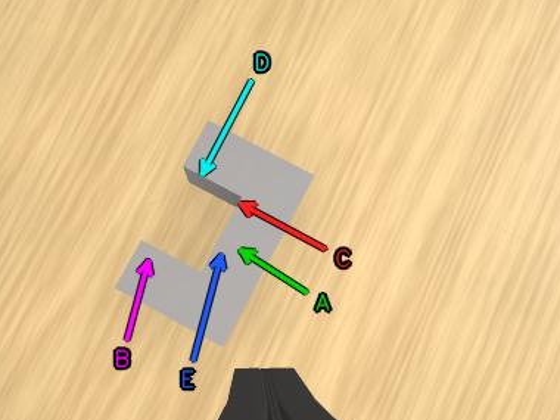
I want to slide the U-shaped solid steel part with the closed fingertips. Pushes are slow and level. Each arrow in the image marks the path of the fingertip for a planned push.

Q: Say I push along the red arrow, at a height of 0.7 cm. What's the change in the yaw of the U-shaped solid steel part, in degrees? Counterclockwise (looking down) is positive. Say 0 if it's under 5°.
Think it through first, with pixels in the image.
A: The push goes from (324, 248) to (241, 204).
In the image, it goes mostly left.
The center of mass is at (223, 239).
The push's line passes above the center of mass.
Pushing left, above the center of mass, turns it counterclockwise.
Answer: 31
